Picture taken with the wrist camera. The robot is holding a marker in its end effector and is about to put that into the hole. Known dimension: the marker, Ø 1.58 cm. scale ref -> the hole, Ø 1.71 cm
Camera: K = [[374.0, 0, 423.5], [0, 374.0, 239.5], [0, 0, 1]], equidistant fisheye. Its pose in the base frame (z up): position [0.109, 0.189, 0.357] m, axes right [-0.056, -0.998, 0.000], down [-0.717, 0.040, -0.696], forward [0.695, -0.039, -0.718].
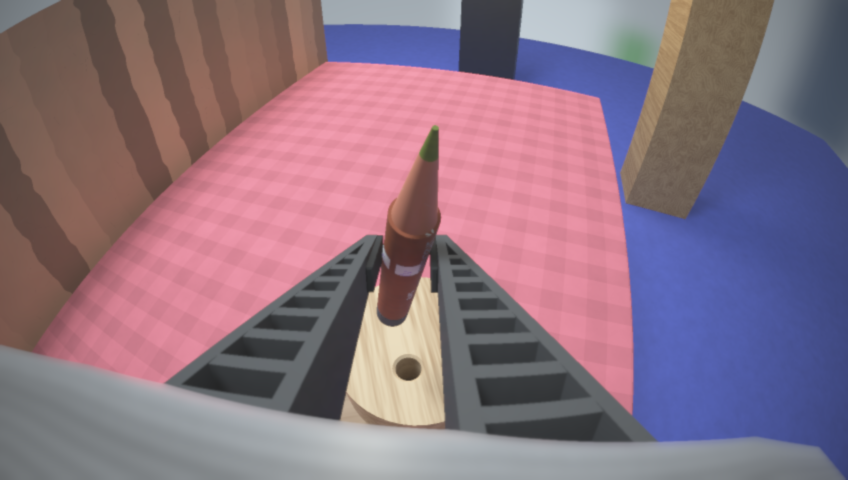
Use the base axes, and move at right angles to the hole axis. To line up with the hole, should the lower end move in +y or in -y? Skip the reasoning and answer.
-y

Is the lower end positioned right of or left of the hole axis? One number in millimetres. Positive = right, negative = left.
-5.9

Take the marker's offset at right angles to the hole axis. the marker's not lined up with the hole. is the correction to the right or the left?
to the right

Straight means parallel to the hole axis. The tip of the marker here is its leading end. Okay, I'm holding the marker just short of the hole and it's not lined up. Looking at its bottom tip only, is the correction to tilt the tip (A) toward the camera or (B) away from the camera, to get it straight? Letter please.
A

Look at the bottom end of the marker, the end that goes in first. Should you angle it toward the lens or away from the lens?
toward

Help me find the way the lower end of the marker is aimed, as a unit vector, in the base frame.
[0.26, 0.14, -0.96]

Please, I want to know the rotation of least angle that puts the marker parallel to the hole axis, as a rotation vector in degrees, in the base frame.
[-8, 15, 0]

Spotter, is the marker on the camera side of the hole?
No

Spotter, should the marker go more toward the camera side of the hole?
Yes

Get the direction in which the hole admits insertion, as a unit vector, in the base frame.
[0.00, 0.00, -1.00]
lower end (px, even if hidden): x=391, y=312
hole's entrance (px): x=408, y=367
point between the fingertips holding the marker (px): x=406, y=245
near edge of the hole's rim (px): x=409, y=379
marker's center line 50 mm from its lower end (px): x=401, y=271
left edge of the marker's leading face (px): x=378, y=313
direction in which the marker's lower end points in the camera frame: [-0.15, 0.49, 0.86]
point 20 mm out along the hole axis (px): x=407, y=354
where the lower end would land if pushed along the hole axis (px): x=399, y=366
